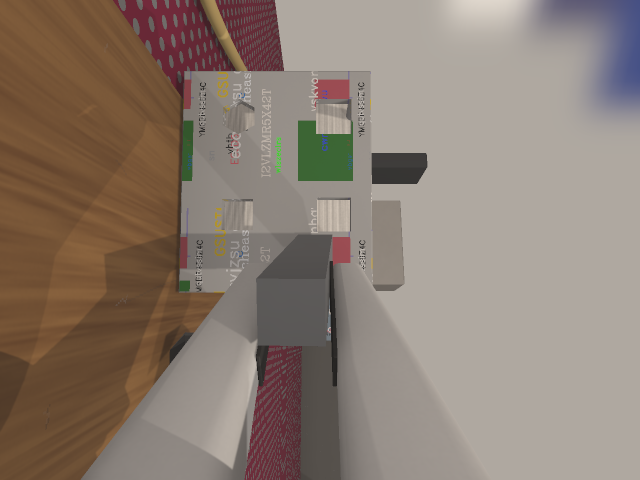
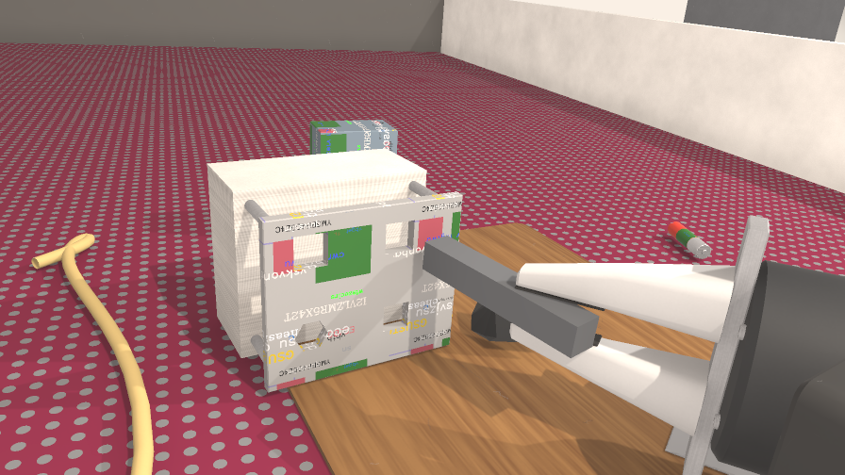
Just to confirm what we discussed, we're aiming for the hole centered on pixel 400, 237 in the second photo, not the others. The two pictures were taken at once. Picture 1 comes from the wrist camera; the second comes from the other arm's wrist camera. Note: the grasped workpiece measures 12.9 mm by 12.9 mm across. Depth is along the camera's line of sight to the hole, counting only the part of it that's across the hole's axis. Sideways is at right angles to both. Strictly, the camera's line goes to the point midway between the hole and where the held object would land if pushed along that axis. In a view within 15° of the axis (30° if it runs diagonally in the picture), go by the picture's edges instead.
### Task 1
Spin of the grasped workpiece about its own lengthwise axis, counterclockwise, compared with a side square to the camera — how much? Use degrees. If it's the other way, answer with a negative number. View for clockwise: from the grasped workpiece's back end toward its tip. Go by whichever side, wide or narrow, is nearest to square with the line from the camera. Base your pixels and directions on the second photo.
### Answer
34

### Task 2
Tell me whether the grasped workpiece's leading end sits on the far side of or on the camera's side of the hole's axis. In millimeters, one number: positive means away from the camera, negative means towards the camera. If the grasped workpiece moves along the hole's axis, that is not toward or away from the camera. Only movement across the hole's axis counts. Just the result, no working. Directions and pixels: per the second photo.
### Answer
16

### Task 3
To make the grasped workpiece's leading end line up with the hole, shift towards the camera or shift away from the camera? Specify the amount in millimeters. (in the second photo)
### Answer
Towards, 16 mm

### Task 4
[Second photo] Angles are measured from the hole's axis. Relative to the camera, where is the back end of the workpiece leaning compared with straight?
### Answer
Away from the camera

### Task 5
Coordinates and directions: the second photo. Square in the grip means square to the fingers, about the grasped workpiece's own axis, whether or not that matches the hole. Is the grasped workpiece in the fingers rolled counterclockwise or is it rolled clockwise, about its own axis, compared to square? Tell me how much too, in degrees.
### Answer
0 degrees

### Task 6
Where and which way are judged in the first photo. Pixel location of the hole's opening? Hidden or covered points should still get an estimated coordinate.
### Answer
(333, 214)

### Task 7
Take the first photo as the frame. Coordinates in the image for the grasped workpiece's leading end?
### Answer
(315, 251)

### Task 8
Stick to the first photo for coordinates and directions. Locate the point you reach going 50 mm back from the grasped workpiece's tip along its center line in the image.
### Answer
(304, 279)

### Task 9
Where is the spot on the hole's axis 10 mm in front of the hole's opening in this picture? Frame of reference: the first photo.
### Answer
(334, 211)

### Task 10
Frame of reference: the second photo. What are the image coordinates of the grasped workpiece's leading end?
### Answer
(434, 252)

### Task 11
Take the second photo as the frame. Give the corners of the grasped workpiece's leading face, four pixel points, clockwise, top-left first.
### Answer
(425, 241), (447, 235), (444, 261), (422, 268)

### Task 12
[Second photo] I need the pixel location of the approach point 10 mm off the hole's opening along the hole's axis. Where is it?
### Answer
(411, 245)

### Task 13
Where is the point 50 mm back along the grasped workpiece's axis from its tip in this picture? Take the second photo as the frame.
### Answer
(522, 301)

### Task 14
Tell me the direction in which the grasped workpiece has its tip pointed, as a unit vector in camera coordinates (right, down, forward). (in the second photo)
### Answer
[-0.65, -0.36, 0.66]

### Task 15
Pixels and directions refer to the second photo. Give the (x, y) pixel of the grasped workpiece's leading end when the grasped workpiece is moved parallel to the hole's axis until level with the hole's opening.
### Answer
(428, 247)

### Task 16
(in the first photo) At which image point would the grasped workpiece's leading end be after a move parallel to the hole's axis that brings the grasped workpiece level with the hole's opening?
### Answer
(315, 251)

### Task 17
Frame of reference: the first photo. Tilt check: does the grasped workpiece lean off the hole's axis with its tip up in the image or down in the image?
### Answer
Up

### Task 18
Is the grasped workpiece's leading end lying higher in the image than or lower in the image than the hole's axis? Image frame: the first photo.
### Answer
Lower

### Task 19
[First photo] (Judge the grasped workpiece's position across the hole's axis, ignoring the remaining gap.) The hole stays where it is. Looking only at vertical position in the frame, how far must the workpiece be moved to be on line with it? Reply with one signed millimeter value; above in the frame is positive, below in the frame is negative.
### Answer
+15 mm
